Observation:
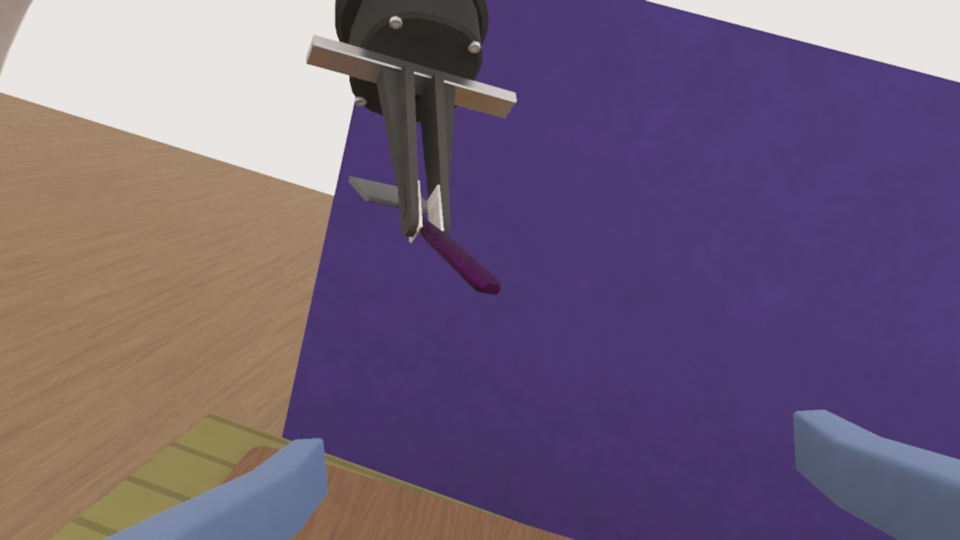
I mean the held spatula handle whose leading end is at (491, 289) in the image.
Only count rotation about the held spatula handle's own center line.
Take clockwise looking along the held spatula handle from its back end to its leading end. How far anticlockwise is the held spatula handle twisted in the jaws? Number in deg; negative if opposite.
0
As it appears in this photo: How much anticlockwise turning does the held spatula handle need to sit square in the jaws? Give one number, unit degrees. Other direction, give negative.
0
